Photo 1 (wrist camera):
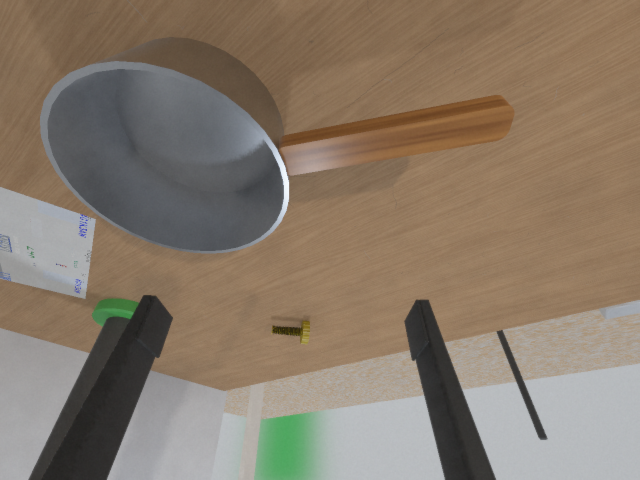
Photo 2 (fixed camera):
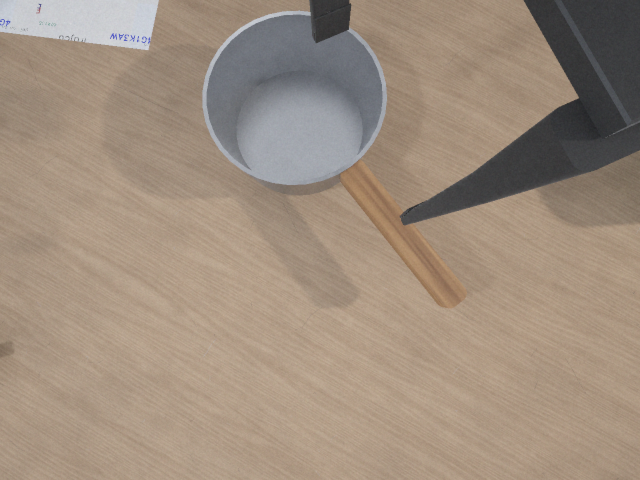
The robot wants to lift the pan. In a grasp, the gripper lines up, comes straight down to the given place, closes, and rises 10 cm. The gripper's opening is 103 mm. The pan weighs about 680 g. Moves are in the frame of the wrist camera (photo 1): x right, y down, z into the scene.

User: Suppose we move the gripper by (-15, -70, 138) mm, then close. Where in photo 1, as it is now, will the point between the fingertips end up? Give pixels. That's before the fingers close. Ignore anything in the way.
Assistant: (288, 193)

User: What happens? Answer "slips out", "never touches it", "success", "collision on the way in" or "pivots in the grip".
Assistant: pivots in the grip

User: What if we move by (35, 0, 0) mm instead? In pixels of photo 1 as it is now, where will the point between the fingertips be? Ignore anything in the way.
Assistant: (371, 308)

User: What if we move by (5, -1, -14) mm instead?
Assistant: (297, 315)
